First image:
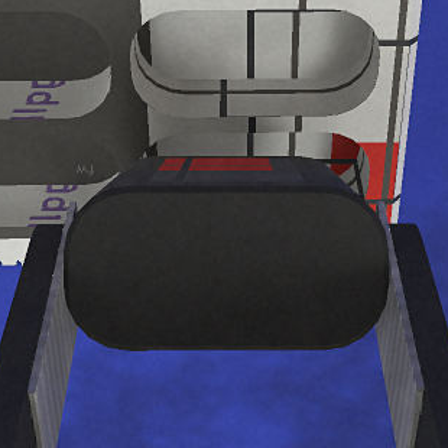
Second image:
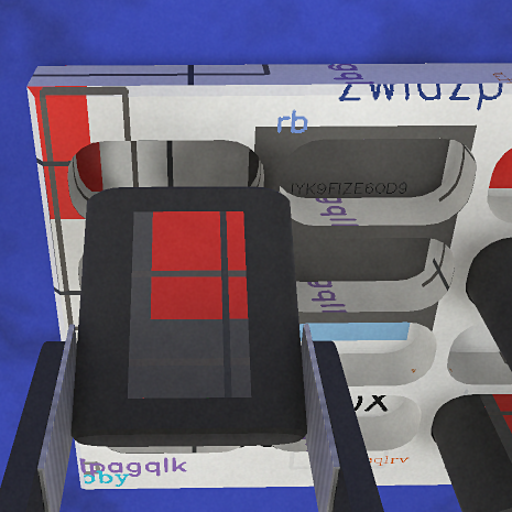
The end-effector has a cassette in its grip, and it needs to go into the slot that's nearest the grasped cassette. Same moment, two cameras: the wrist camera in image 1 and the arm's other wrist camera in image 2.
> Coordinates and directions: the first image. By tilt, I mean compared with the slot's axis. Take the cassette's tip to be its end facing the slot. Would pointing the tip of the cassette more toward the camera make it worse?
No
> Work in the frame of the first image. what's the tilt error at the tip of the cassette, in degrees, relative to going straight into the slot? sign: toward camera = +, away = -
-34°
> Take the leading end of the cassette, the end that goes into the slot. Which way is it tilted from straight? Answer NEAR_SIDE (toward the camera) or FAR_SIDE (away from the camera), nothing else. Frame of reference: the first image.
FAR_SIDE
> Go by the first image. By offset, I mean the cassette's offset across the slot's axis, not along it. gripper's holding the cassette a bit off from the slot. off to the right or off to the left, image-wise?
to the left
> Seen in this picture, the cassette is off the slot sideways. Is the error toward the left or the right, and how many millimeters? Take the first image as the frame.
Toward the left, 4.3 mm
